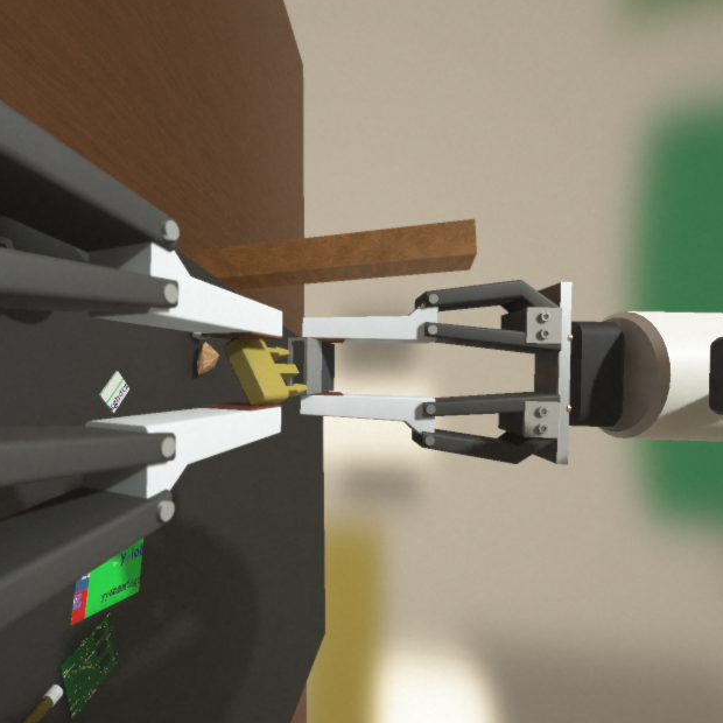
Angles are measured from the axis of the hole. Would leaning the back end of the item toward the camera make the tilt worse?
No

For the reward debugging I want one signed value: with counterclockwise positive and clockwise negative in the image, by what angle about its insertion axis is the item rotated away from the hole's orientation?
30°

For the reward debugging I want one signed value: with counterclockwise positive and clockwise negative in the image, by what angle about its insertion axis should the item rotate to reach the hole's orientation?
-30°

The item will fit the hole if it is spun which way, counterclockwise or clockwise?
clockwise

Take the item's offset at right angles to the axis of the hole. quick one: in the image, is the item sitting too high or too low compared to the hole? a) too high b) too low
b

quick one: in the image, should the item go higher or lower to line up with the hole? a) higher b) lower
a

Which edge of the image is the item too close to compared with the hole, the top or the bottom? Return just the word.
bottom

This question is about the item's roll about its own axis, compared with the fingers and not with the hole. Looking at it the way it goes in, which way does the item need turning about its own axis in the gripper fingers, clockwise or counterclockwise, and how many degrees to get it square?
30° clockwise

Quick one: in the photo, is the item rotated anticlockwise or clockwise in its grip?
It's rotated anticlockwise in its grip.
